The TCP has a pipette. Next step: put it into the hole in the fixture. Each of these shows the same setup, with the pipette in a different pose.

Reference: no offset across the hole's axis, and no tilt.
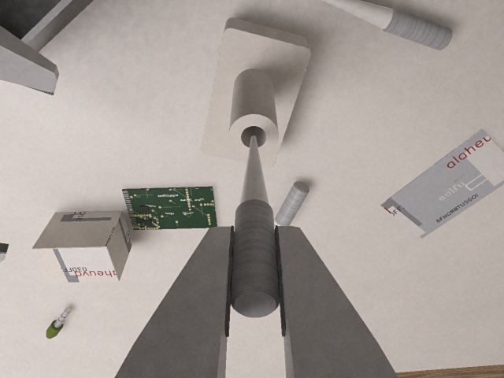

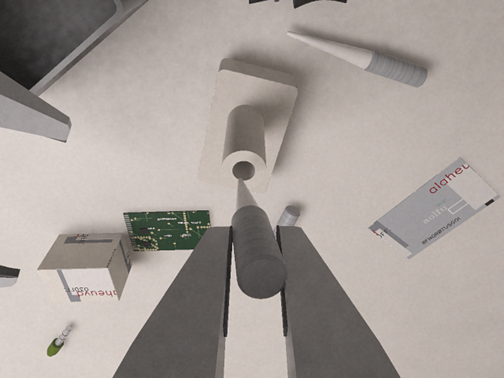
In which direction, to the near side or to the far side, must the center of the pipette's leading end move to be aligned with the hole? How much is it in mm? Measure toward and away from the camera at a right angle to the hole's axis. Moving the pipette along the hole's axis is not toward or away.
1 mm to the far side
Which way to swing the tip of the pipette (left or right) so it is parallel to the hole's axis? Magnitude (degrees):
4.4° right
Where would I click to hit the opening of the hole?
[243, 170]
